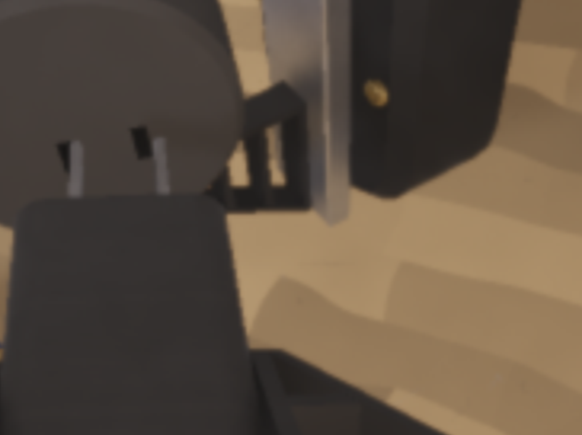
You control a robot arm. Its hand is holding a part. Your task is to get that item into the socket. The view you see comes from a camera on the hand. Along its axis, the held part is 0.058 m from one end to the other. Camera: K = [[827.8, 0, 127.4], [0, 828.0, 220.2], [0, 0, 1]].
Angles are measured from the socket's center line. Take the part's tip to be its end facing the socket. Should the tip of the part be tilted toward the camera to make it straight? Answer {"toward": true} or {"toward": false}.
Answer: {"toward": true}
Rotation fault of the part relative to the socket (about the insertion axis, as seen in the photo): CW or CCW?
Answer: CW
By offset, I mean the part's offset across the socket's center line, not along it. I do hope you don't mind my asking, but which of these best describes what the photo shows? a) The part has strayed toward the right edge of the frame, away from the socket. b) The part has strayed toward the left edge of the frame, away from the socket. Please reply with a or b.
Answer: a
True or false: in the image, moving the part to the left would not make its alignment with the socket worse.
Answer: True
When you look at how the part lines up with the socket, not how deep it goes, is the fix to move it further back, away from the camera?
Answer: Yes
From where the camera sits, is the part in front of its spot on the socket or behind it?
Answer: in front
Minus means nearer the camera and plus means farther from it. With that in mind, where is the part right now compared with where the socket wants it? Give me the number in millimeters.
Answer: -7.9 mm
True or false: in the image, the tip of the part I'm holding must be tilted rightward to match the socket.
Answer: False
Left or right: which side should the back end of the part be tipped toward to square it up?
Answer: Right
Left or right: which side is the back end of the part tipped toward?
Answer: Left
